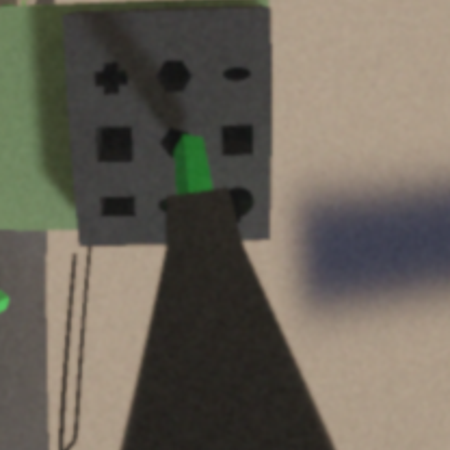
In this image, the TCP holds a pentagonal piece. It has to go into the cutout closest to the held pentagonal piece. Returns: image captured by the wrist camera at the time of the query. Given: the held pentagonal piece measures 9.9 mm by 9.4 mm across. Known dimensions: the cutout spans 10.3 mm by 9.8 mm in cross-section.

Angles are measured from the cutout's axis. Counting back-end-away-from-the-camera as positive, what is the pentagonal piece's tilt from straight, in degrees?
3 degrees
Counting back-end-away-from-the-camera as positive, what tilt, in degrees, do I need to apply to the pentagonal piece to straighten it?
-3 degrees
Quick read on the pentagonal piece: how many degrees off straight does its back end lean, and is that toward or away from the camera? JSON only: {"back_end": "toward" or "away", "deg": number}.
{"back_end": "away", "deg": 3}
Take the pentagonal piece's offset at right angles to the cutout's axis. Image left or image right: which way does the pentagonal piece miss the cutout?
Image right
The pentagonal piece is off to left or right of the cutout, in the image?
Right
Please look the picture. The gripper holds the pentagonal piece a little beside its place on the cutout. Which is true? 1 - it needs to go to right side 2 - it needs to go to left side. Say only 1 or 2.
2
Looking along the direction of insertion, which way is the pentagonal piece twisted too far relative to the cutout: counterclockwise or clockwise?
counterclockwise
